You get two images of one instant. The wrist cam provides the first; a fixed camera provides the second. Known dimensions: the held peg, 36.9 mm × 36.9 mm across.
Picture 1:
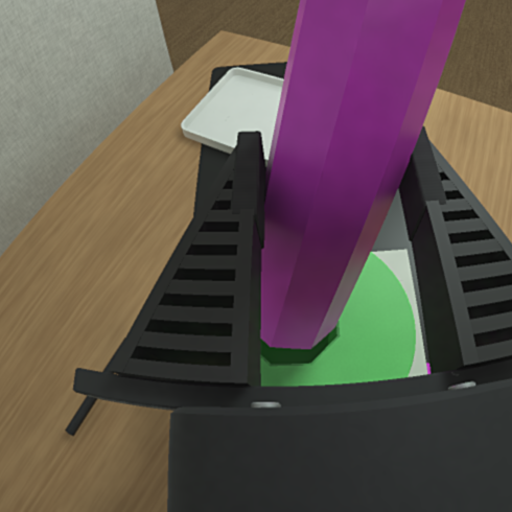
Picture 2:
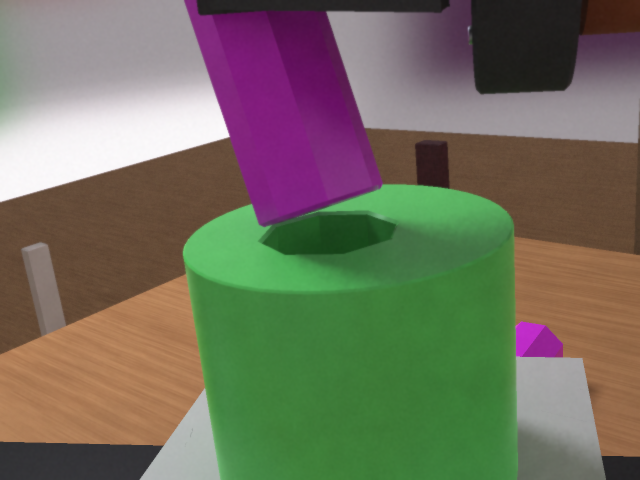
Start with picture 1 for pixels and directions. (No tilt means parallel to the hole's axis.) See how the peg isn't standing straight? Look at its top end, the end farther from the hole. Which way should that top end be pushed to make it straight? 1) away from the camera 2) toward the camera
2
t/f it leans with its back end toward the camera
false
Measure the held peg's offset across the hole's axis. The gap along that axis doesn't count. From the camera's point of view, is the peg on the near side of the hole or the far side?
The far side.
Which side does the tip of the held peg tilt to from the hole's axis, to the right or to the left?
left
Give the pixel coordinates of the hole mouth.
(289, 319)
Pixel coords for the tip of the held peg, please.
(288, 311)
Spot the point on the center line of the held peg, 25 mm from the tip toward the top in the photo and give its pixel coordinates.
(300, 273)
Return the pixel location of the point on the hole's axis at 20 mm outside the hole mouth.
(287, 304)
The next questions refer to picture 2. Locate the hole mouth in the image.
(329, 231)
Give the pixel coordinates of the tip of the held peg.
(322, 207)
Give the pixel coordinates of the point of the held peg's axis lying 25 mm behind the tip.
(296, 129)
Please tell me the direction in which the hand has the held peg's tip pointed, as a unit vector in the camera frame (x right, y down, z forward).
[0.31, 0.95, 0.02]
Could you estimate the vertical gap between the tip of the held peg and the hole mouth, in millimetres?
7.5 mm
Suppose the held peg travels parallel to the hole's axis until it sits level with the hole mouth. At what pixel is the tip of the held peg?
(325, 231)
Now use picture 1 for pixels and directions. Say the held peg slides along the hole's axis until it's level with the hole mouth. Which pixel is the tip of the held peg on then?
(289, 316)
